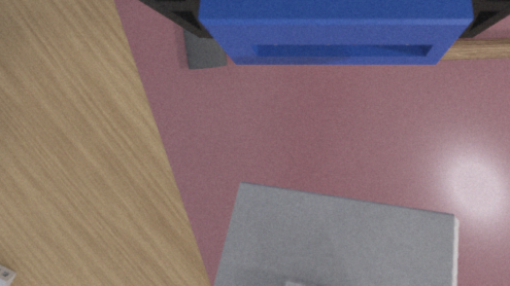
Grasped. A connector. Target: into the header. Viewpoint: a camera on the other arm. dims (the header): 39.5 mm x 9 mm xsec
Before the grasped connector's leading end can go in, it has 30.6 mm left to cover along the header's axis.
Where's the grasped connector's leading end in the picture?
(344, 198)
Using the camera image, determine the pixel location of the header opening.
(341, 50)
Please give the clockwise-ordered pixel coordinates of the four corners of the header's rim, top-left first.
(249, 44), (433, 44), (425, 56), (257, 56)
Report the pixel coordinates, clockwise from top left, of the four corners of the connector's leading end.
(240, 180), (455, 213), (459, 218), (261, 187)
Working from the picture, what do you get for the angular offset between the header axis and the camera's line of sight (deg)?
72
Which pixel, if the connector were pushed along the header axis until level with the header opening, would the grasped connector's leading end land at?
(343, 38)
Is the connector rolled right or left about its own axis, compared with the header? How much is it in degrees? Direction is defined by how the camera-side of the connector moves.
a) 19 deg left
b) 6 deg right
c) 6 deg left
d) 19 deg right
a
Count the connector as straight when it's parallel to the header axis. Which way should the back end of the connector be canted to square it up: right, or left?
It should be canted right.
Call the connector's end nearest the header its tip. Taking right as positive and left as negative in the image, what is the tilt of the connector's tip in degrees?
9°
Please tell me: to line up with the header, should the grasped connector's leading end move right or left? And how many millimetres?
0.4 mm left
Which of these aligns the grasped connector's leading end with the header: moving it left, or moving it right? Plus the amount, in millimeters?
0.4 mm left
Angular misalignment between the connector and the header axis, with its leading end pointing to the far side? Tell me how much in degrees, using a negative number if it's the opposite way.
5
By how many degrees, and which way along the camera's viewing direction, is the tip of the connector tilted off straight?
5° away from the camera
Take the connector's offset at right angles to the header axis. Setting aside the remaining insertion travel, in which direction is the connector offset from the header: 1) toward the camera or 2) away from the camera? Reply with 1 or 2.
1
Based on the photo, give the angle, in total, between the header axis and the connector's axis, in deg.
11
